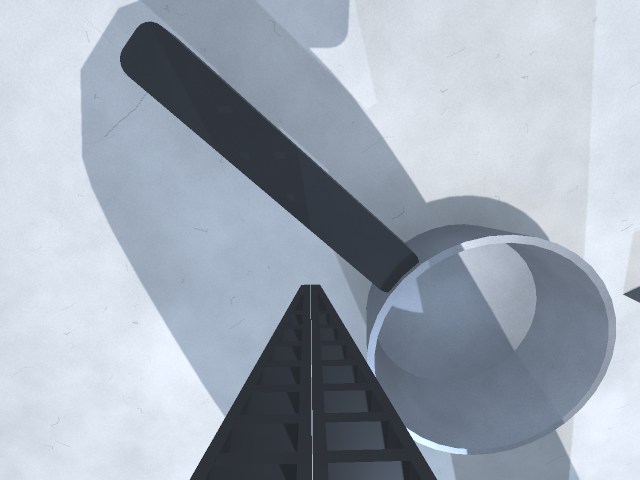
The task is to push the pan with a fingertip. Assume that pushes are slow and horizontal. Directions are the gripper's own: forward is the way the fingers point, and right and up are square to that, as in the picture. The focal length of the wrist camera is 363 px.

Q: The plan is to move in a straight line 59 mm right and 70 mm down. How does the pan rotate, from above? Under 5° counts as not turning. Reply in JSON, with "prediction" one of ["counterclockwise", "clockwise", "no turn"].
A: {"prediction": "counterclockwise"}
